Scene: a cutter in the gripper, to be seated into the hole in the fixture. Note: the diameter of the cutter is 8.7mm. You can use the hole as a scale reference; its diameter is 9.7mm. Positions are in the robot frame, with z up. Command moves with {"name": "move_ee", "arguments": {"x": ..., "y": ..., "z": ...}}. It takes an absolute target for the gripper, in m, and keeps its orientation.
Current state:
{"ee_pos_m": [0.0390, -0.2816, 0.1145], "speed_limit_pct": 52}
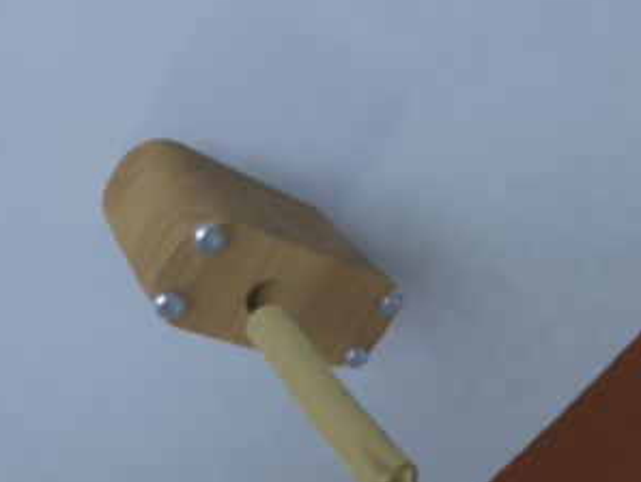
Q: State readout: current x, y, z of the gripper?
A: [0.0390, -0.2816, 0.1145]
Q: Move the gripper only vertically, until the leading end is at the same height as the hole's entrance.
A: {"name": "move_ee", "arguments": {"x": 0.0390, "y": -0.2816, "z": 0.0997}}
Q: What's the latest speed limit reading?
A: 52%
